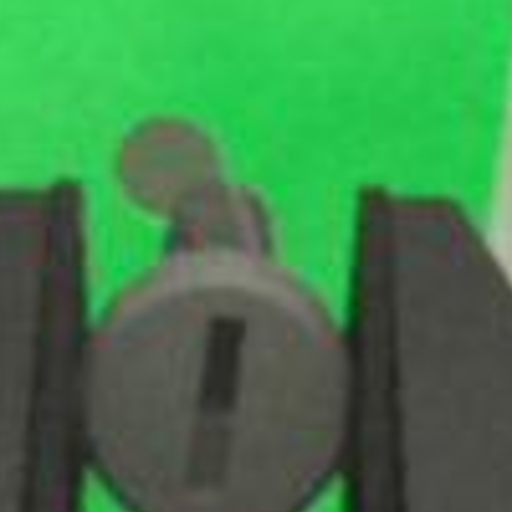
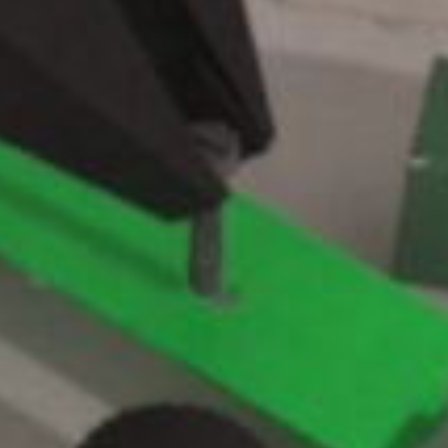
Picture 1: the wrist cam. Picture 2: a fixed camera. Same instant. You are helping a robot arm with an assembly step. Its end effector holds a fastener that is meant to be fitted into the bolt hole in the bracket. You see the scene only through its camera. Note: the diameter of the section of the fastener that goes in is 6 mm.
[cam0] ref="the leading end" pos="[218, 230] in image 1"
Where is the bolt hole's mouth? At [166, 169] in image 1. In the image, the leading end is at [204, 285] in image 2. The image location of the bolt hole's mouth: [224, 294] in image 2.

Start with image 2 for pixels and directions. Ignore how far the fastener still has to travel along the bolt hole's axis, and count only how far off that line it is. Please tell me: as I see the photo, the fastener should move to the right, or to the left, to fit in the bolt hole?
To the right
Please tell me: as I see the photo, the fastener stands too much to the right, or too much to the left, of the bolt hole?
Too much to the left
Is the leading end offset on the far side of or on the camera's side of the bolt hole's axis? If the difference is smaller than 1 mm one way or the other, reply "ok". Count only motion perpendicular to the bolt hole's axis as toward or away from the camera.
Camera's side
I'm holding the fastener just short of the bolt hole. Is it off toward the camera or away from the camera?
It's off toward the camera.
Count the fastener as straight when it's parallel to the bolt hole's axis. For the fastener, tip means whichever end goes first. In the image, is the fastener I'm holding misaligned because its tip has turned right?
Yes
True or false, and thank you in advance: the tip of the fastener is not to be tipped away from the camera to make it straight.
True
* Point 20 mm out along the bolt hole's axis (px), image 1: [114, 237]
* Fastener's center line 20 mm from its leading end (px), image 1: [217, 312]
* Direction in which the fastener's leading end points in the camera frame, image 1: [0.01, -0.10, 1.00]
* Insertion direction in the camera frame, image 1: [0.11, -0.09, 0.99]
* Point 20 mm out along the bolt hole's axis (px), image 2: [232, 215]
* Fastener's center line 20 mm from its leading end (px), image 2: [205, 212]
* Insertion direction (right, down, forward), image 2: [-0.04, 0.60, 0.80]
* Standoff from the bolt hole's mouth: 3.7 mm
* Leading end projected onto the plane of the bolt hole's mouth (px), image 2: [203, 299]
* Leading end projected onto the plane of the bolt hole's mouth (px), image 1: [225, 217]
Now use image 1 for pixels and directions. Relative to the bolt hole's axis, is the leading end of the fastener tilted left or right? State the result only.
Left
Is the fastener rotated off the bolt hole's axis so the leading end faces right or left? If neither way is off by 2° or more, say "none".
Left
